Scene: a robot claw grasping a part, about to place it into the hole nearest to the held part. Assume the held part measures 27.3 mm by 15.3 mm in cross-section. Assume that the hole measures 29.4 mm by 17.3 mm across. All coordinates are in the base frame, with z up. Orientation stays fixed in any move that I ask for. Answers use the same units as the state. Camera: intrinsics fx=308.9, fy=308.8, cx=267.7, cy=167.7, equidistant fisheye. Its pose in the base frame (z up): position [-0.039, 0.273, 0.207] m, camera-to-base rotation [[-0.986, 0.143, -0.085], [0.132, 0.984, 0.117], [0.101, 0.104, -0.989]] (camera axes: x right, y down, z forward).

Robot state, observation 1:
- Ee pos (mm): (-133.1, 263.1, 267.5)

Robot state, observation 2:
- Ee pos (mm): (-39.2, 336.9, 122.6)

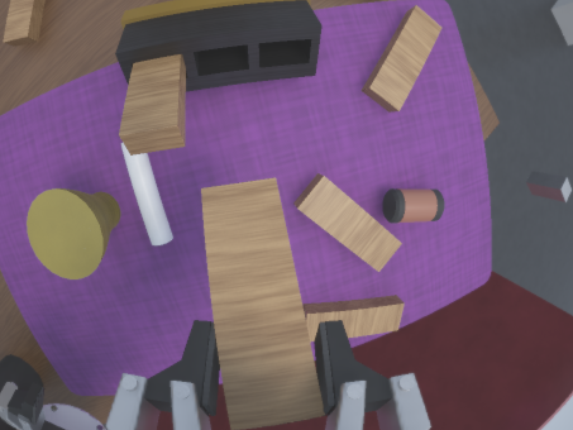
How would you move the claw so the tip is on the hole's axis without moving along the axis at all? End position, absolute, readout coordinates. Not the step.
(-38.3, 337.0, 122.5)
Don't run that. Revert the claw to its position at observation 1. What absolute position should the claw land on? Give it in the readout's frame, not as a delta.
(-133.1, 263.1, 267.5)
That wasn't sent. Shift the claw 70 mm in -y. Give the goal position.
(-39.2, 266.9, 122.6)
